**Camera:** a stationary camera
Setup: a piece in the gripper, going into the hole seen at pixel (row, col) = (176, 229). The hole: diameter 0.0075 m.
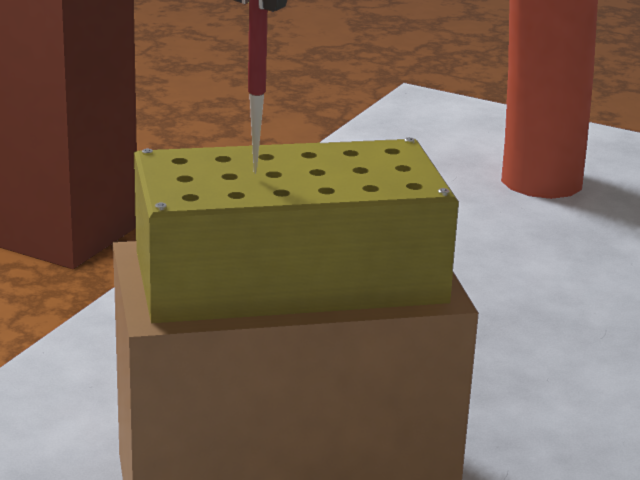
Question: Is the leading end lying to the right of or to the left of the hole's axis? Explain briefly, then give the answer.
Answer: Leading end at [255, 173], hole at [229, 176]
Gap along the axis ≈ 3.0 mm
Pushed straight in, it lands at [255, 179]
Its miss has a component of 25.5 px to the right
Scale that way ≈ 2.28 px/mm
Offset = 25.5 / 2.28 = 11.2 mm
Answer: right

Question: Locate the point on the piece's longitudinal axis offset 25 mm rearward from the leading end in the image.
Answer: [256, 119]

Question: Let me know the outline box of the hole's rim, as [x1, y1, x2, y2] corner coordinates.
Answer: [221, 173, 238, 180]

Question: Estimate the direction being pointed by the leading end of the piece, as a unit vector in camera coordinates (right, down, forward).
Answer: [-0.04, 0.89, 0.44]

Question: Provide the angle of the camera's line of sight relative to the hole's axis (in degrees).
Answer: 66

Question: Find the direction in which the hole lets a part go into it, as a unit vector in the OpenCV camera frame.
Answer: [-0.04, 0.89, 0.44]

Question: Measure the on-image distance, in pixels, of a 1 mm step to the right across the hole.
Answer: 2.3

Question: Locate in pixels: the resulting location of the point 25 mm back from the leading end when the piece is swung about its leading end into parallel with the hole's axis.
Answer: [256, 119]
